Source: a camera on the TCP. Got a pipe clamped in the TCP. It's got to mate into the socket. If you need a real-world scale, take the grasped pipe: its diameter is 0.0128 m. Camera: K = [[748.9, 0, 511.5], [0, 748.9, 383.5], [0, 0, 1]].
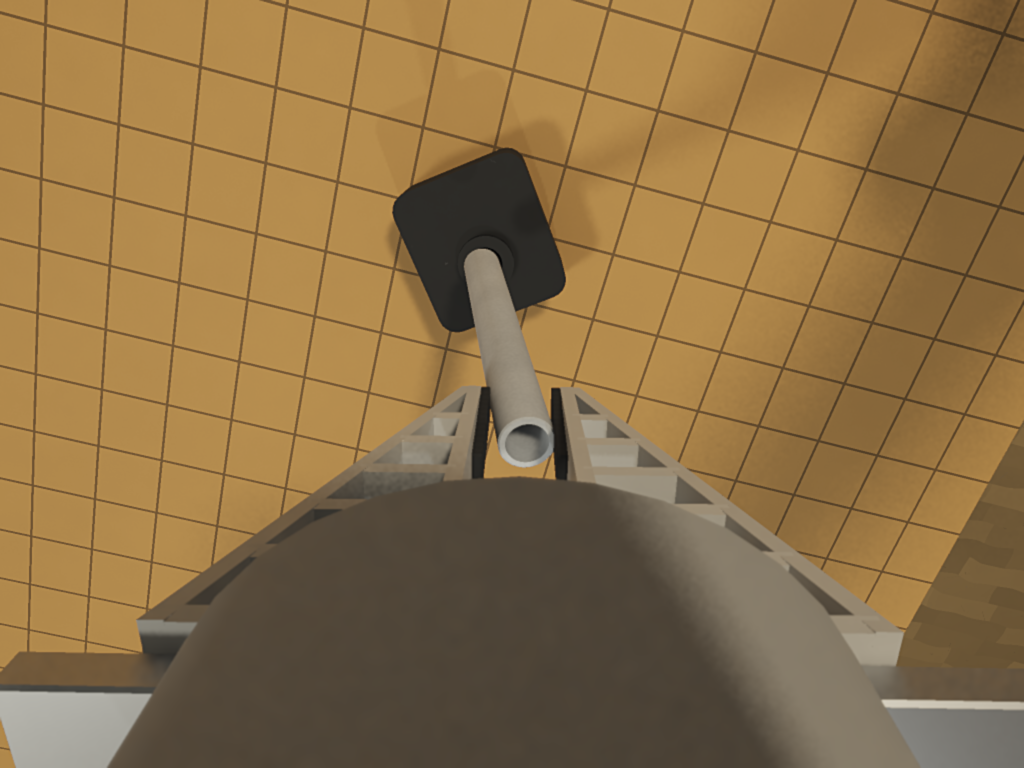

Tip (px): [481, 265]
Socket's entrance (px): [485, 264]
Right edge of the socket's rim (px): [502, 264]
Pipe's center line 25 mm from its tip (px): [487, 289]
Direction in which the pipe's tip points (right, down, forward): [-0.12, -0.45, 0.89]
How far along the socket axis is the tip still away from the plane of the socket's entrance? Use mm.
Can't tell exactly when looking along the axis: roughly 17 to 48 mm. A side view would help.
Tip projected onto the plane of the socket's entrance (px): [485, 250]
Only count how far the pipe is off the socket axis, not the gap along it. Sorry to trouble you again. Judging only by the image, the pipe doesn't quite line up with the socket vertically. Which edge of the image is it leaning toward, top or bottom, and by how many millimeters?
Top, 5.5 mm
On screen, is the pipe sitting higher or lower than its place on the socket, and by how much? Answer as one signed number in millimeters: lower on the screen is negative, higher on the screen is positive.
+5.5 mm
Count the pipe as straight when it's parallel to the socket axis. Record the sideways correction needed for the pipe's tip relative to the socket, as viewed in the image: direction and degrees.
Right, 7.1°
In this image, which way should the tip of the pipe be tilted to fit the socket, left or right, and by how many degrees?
Right, 7.1 degrees
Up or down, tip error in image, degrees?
Up 5.5°
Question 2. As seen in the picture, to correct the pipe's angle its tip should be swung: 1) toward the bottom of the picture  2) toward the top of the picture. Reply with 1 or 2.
1
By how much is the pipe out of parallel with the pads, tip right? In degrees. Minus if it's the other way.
-7.5
